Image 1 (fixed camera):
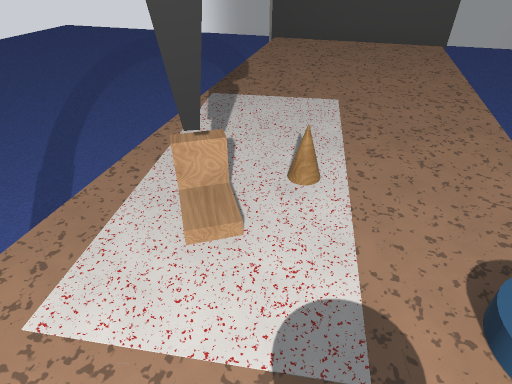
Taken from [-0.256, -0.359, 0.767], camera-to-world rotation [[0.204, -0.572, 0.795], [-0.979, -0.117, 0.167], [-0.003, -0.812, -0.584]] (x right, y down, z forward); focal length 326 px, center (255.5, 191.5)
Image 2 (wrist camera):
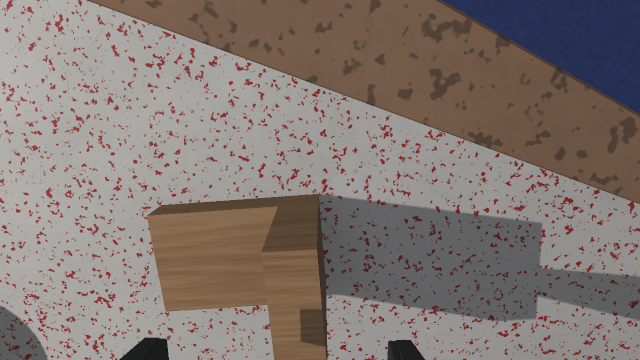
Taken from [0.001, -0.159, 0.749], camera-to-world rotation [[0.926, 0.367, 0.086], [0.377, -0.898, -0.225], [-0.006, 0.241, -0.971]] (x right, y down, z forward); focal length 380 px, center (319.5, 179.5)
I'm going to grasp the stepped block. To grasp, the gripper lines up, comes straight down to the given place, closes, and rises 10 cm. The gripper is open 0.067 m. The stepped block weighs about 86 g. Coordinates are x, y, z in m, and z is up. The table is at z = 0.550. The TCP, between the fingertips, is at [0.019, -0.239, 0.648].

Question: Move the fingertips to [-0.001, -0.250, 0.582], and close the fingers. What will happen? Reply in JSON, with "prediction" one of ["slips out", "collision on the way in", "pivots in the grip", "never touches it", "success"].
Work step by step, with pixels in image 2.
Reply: Open fingertips: [175, 264] and [315, 265]
Their height above the table: 0.032 m
Way in: a finger hits the stepped block at [319, 297].
Answer: {"prediction": "collision on the way in"}

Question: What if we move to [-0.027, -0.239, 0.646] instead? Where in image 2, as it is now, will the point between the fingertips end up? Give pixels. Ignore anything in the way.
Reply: [135, 302]

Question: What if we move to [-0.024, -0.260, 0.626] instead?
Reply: [155, 322]

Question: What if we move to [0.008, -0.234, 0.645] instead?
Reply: [252, 326]
